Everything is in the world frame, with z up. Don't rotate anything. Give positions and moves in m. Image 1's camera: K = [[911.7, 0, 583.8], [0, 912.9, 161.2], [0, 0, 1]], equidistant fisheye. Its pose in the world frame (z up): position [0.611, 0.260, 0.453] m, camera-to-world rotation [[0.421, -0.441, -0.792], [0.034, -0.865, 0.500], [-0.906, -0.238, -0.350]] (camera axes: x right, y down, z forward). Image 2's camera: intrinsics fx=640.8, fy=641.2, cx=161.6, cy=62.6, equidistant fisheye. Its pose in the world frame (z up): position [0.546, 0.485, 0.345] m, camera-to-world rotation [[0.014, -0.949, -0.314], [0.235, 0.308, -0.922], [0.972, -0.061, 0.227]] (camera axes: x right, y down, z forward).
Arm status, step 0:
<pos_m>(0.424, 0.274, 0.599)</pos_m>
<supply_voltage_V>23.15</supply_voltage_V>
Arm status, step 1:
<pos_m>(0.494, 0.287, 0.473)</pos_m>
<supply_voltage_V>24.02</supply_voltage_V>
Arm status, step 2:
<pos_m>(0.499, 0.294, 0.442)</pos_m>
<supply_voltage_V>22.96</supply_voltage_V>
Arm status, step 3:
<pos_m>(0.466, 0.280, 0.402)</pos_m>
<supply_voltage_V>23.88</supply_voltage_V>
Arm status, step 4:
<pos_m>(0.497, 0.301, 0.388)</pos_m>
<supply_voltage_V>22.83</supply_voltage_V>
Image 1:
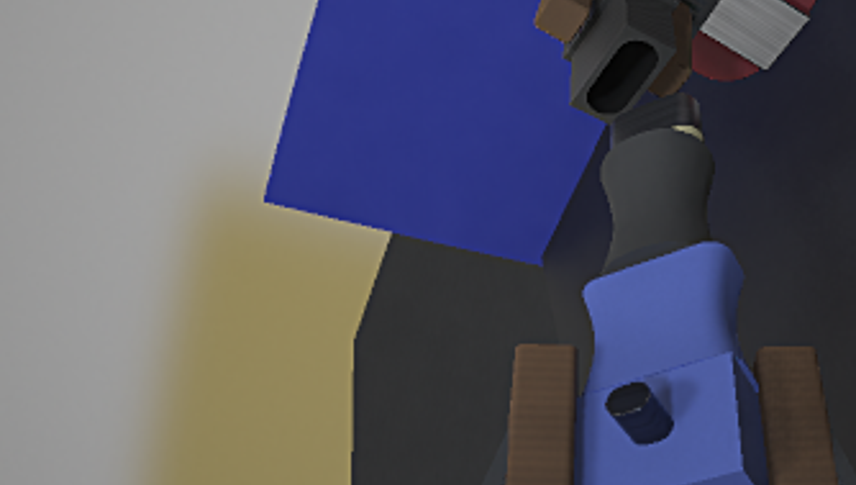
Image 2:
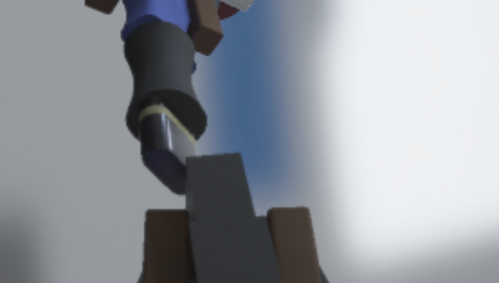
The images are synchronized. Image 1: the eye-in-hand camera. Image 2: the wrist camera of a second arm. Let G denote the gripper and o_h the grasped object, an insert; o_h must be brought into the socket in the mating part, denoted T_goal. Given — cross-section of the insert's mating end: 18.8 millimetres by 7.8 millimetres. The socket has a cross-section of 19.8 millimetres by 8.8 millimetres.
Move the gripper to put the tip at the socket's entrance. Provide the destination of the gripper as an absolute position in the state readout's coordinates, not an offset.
(0.496, 0.309, 0.395)
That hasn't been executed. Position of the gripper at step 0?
(0.424, 0.274, 0.599)
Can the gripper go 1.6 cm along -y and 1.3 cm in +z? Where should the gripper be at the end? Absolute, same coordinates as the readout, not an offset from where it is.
(0.497, 0.285, 0.401)
